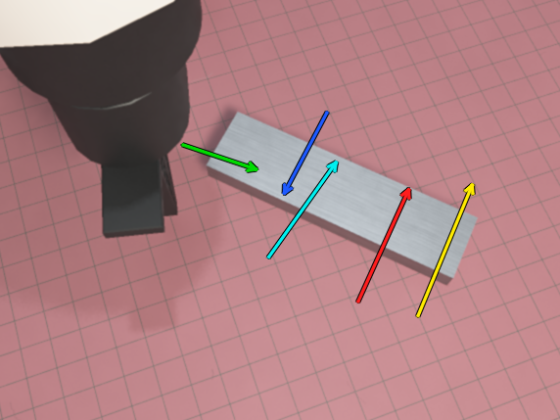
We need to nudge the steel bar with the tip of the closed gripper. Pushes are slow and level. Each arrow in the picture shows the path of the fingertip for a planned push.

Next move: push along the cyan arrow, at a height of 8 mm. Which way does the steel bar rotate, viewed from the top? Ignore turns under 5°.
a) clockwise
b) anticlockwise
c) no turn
a
